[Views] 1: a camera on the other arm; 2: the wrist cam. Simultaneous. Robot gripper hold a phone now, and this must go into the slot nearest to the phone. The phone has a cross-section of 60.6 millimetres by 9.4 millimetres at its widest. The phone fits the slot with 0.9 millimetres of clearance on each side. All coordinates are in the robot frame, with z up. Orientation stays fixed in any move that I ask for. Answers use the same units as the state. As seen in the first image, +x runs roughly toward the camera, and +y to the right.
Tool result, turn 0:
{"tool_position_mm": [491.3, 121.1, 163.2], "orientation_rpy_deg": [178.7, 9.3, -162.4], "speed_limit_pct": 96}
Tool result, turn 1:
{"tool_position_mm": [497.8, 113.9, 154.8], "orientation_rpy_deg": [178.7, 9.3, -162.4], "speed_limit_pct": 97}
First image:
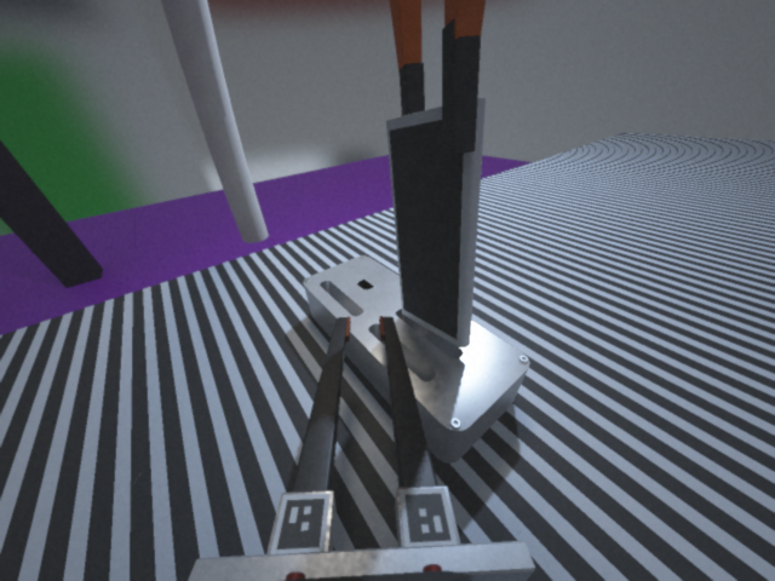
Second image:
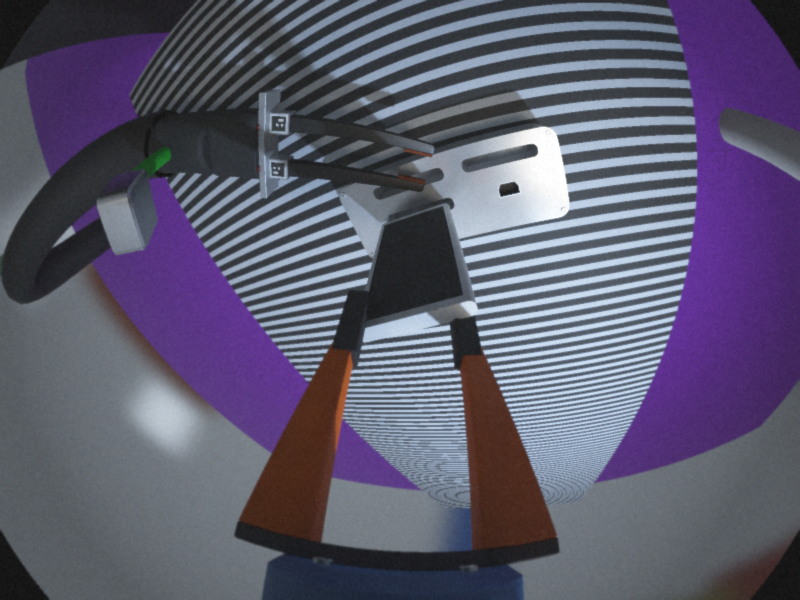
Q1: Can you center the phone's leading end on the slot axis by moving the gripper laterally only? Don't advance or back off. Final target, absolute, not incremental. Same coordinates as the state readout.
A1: [496.9, 110.0, 154.8]
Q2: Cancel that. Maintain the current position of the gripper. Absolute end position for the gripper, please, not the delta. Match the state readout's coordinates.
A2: [497.8, 113.9, 154.8]
